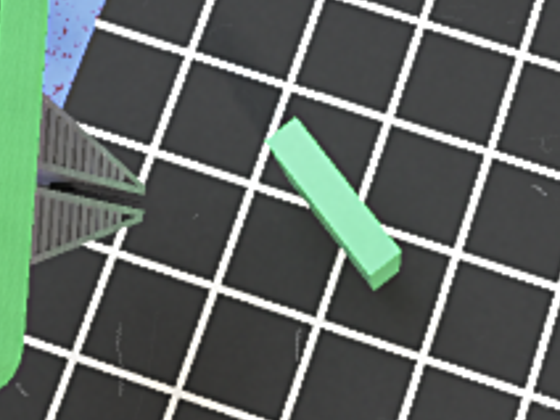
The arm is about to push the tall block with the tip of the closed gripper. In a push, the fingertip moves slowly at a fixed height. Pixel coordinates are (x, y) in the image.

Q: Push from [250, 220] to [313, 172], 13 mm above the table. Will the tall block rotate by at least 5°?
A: Yes.
